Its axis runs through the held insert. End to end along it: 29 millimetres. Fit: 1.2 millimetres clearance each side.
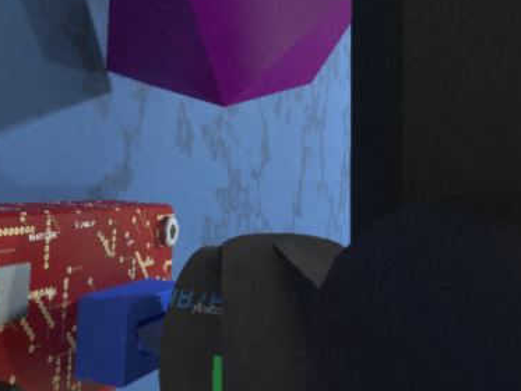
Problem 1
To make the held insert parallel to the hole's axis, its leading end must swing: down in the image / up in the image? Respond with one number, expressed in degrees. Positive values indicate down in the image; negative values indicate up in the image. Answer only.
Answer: -0.4
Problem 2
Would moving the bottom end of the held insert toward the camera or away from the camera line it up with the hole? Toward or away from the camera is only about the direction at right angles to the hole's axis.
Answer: Away
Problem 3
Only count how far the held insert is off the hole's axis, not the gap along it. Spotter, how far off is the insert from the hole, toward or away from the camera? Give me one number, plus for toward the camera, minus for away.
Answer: +3 mm
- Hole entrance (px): (161, 330)
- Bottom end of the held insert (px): (159, 331)
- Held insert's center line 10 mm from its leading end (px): (213, 339)
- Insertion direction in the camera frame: [-0.89, -0.02, 0.46]
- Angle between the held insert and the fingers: 66.2°
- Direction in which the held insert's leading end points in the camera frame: [-0.89, -0.01, 0.46]
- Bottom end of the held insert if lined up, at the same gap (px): (165, 331)
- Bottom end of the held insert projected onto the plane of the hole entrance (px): (154, 330)
